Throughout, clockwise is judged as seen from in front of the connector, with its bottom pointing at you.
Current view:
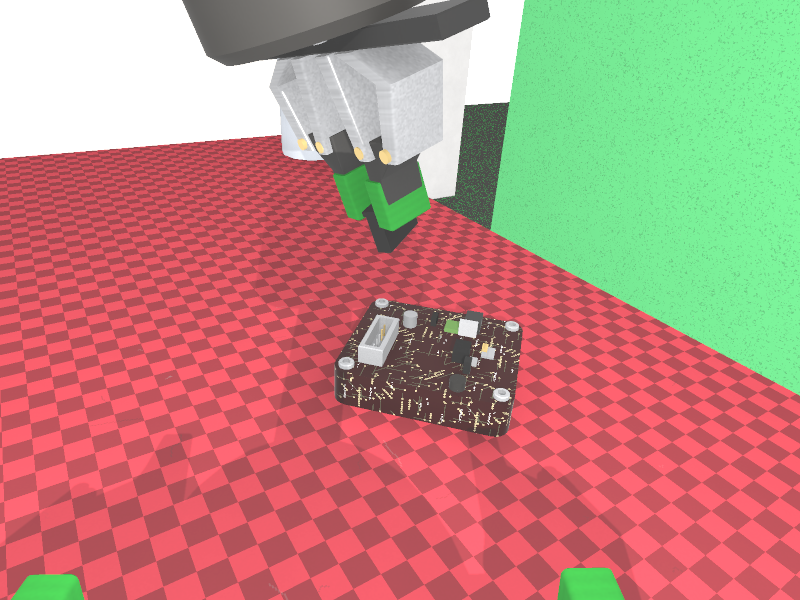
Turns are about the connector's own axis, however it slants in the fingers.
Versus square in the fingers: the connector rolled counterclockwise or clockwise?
Clockwise

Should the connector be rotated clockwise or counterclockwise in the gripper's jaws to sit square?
Counterclockwise
